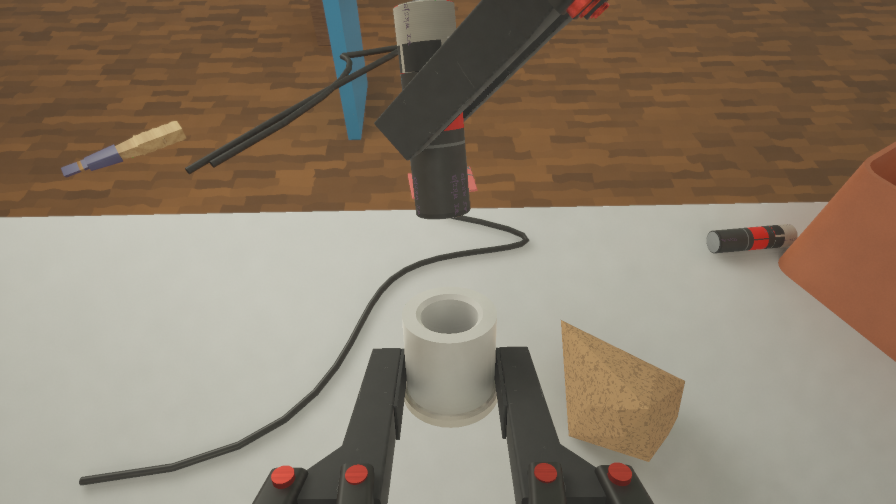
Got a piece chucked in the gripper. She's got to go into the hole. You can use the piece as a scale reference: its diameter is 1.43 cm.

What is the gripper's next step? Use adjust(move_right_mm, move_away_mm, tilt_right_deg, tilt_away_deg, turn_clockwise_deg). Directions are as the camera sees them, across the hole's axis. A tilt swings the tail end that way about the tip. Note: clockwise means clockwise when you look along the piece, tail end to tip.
adjust(1.1, -6.4, 4, -11, 0)
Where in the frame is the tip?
(443, 213)
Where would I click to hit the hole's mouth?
(449, 312)
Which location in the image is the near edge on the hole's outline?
(449, 330)
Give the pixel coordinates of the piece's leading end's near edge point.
(443, 219)
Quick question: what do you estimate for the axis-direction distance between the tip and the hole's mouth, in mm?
27.4
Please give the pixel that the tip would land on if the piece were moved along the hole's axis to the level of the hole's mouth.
(445, 299)
